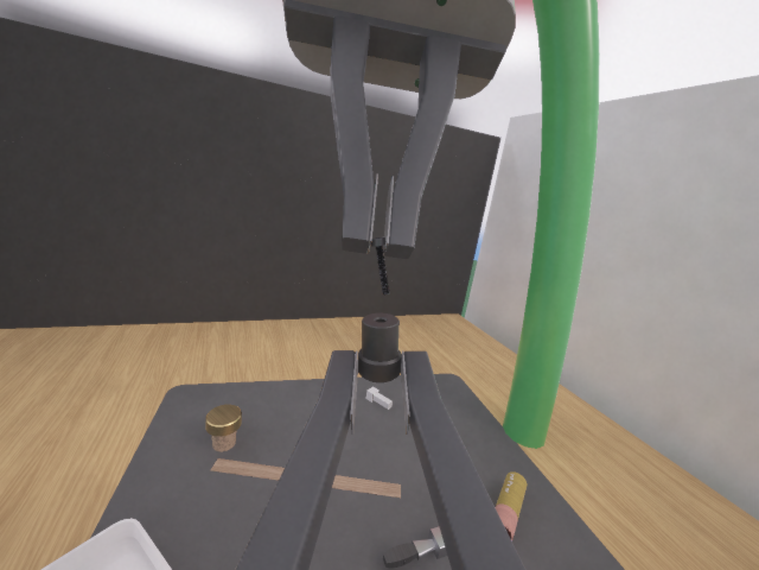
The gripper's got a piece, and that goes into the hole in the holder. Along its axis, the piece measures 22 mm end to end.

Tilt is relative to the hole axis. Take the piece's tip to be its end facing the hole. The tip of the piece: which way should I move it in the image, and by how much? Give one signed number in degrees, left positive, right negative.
10°
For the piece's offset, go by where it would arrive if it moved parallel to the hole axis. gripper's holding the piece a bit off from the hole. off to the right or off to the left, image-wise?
to the right
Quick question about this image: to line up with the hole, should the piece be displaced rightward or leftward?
It should be displaced leftward.
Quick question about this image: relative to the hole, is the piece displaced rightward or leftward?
It's displaced rightward.
